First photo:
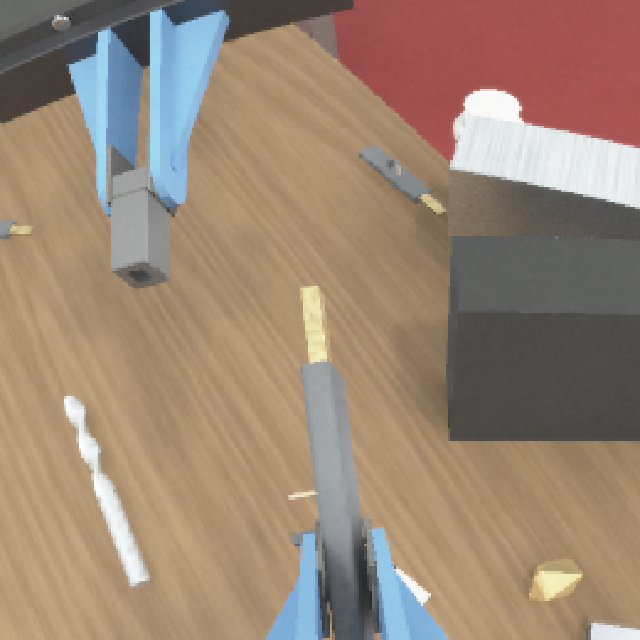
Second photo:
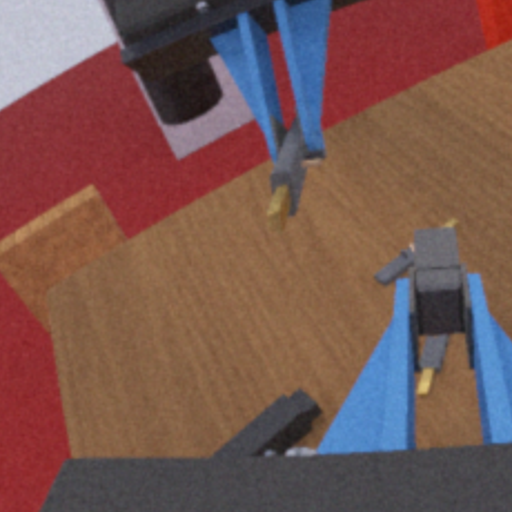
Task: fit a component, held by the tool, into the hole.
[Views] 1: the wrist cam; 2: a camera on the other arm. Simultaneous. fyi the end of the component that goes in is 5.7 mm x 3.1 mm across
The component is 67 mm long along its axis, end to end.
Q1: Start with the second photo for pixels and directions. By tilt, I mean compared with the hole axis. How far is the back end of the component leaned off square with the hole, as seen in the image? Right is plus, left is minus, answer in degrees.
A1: -2°
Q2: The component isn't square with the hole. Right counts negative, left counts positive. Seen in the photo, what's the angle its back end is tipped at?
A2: 2°
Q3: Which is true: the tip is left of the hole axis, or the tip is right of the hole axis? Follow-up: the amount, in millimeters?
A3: left, 36 mm
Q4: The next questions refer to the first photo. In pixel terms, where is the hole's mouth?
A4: (140, 276)
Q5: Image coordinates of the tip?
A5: (312, 291)
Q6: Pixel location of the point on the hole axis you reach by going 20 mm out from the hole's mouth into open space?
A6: (141, 365)
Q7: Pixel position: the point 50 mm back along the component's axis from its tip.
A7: (346, 565)
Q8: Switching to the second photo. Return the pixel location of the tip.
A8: (274, 222)
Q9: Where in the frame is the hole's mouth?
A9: (436, 251)
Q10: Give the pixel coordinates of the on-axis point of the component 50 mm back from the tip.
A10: (297, 150)
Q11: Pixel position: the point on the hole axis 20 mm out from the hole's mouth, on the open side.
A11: (433, 211)
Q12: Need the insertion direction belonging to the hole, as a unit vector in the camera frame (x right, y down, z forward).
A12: [0.03, 0.51, -0.86]
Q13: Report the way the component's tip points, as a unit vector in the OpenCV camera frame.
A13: [0.07, 0.51, -0.86]
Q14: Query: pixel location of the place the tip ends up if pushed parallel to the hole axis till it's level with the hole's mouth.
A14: (263, 250)
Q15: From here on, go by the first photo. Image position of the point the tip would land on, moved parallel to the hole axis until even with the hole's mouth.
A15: (306, 227)
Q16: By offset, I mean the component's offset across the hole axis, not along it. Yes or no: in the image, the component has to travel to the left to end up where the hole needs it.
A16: Yes
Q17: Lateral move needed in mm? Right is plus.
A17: -33 mm
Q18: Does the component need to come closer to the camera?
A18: No.
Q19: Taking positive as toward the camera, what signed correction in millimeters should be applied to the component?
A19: -16 mm
